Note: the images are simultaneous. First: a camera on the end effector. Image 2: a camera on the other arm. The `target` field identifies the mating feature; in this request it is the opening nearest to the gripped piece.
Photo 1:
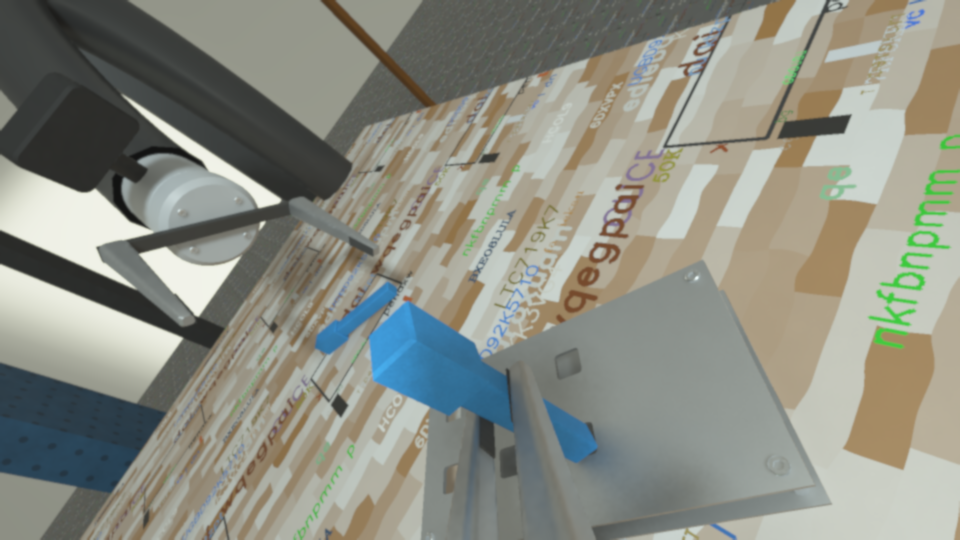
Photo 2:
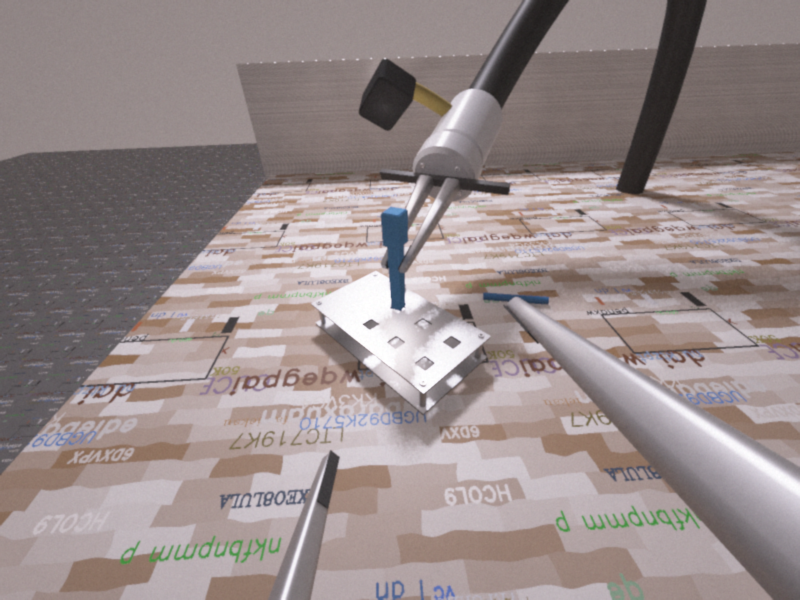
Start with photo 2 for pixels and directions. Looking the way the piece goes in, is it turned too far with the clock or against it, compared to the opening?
Against it

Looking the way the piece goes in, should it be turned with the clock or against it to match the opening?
With it

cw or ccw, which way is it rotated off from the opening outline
ccw

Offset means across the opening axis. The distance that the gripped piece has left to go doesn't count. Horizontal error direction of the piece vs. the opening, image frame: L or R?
R

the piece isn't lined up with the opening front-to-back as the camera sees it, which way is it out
back, away from the camera

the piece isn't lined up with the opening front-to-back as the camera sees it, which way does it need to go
forward, toward the camera
